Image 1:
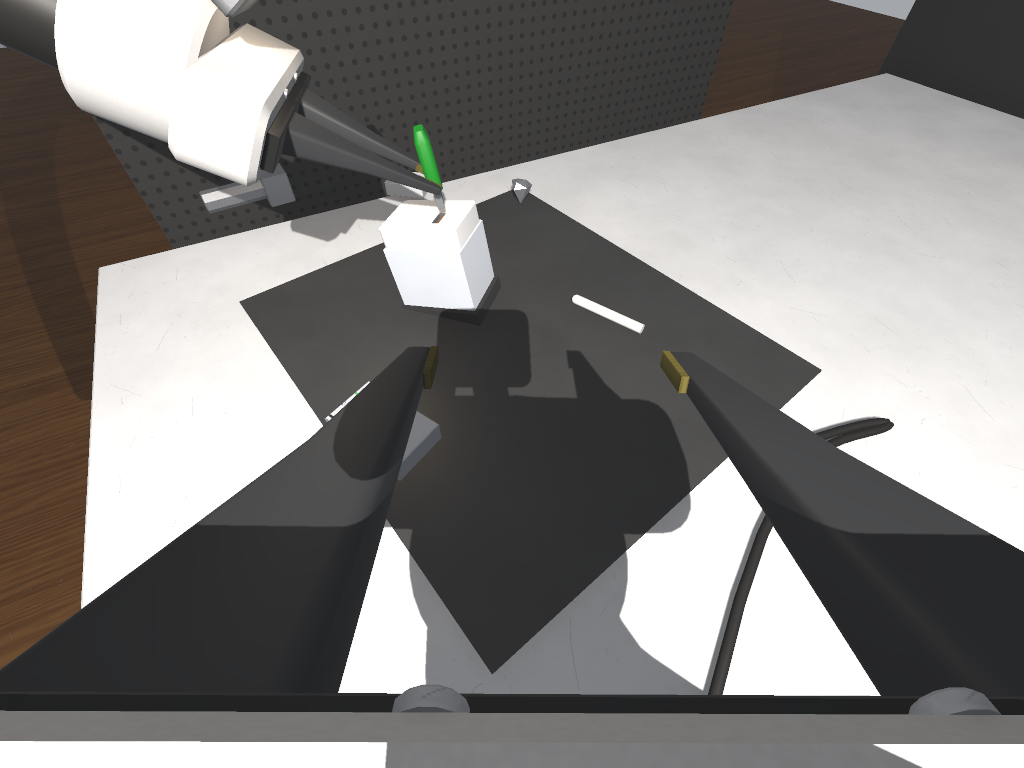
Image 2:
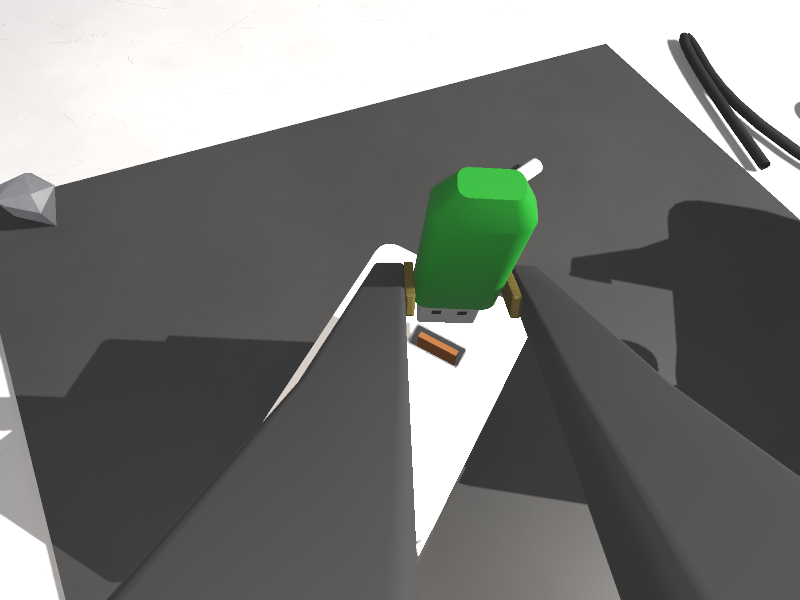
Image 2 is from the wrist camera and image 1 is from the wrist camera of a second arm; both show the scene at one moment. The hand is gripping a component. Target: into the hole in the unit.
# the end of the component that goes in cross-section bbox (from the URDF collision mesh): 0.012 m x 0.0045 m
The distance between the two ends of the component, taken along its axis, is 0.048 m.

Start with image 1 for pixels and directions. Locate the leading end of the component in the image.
x=440, y=204

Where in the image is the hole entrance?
x=438, y=218

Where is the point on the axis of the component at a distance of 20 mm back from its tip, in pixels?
x=432, y=174

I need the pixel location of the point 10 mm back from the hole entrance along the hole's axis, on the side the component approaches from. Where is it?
x=434, y=204

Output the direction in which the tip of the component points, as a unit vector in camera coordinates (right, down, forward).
[0.17, 0.65, 0.74]

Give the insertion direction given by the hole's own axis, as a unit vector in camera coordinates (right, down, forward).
[0.16, 0.68, 0.71]

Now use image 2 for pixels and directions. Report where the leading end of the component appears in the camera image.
x=445, y=313

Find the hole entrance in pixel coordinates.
x=436, y=345

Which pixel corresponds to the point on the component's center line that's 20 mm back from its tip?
x=460, y=271

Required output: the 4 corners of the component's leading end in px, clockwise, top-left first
x=417, y=302, x=472, y=304, x=473, y=324, x=417, y=322

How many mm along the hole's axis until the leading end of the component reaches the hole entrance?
9.3 mm

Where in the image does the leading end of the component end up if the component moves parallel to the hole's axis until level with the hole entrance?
x=440, y=330

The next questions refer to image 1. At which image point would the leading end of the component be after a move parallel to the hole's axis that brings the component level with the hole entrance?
x=444, y=217

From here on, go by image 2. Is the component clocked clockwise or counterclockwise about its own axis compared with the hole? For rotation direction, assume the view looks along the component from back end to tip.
counterclockwise

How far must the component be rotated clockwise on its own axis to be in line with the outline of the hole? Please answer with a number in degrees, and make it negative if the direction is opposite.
+28.4

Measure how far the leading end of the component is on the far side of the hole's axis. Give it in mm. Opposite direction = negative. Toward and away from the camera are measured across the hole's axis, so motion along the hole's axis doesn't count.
+3.9

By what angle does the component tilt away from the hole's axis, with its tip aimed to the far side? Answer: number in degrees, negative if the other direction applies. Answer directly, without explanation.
+0.6

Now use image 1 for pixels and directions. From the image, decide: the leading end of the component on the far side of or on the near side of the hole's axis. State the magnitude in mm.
1.1 mm to the near side

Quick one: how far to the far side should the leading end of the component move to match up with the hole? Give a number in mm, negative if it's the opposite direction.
+1.1
